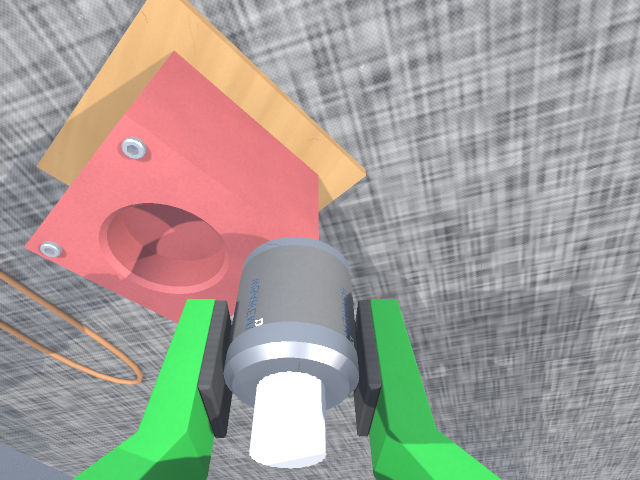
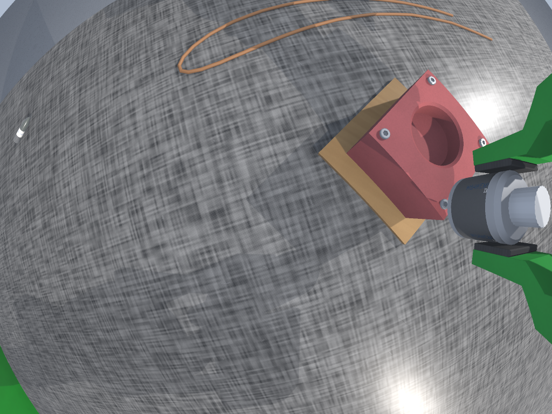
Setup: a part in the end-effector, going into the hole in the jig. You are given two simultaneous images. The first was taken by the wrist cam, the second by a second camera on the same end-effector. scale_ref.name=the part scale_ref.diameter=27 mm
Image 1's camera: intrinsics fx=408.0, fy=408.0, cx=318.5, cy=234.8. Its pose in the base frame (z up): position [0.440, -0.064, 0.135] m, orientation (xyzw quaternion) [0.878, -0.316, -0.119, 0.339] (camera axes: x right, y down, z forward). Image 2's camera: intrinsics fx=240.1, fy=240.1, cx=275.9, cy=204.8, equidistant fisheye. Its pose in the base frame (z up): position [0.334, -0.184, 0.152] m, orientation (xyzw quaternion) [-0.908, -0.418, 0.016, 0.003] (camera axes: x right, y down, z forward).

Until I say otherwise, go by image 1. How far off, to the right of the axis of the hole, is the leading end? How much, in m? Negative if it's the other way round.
0.0345

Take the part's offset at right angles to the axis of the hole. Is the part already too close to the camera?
Yes

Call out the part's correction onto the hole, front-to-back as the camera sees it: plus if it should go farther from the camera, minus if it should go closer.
+15.0 mm

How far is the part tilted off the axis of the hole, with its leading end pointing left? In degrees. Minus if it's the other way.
0
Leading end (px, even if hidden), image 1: [296, 270]
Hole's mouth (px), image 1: [165, 253]
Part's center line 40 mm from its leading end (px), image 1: [289, 432]
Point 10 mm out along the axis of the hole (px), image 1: [155, 279]
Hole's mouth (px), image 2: [438, 133]
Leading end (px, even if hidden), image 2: [465, 208]
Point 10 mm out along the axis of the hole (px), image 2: [450, 128]
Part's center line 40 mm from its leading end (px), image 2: [535, 206]
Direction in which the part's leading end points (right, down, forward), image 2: [0.03, 0.02, 1.00]
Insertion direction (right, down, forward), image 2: [0.03, 0.02, 1.00]
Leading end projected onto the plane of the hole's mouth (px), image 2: [451, 208]
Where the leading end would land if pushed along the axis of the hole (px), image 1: [298, 241]

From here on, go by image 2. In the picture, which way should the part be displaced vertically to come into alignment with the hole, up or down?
Up

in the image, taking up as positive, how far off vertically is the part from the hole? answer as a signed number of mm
-37.4 mm
